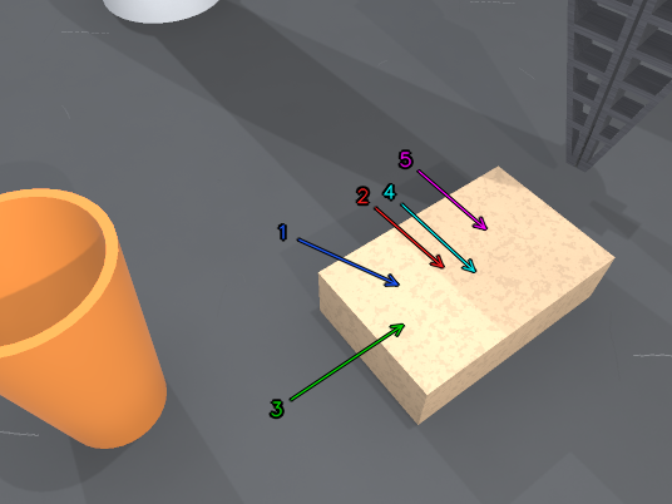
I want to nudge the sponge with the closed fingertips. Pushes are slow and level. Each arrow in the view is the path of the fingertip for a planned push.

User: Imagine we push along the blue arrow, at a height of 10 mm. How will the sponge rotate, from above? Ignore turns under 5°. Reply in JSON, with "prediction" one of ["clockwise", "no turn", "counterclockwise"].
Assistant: {"prediction": "counterclockwise"}
